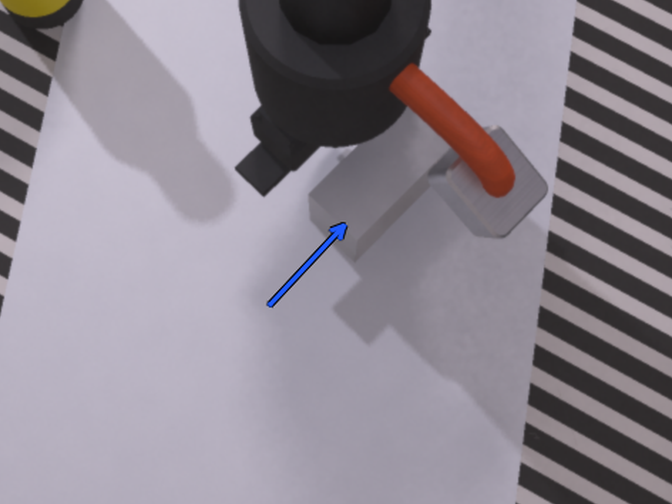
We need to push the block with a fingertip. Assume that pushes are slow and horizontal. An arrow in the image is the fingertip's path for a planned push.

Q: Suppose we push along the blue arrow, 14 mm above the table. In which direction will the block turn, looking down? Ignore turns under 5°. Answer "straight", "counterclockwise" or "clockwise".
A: straight
